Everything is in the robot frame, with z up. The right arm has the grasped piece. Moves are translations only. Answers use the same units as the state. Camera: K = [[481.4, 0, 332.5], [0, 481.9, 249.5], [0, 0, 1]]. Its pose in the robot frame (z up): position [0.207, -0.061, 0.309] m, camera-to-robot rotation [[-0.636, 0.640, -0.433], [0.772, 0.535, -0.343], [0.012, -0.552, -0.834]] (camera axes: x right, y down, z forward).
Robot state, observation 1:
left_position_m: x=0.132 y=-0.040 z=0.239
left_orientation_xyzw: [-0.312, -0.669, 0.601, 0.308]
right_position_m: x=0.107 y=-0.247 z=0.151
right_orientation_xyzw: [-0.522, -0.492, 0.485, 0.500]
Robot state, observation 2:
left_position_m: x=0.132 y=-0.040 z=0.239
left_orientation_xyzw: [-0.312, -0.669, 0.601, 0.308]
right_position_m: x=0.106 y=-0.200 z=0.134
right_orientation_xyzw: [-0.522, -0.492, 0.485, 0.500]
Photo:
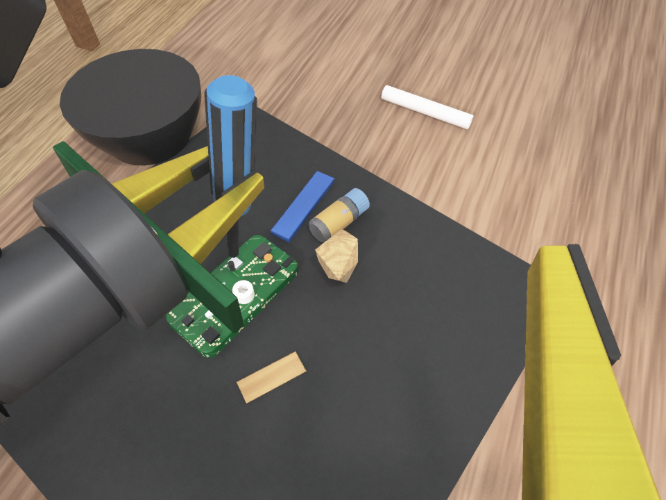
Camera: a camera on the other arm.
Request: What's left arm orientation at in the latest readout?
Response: [-0.312, -0.669, 0.601, 0.308]
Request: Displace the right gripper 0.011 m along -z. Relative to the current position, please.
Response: x=0.000 y=0.000 z=-0.011
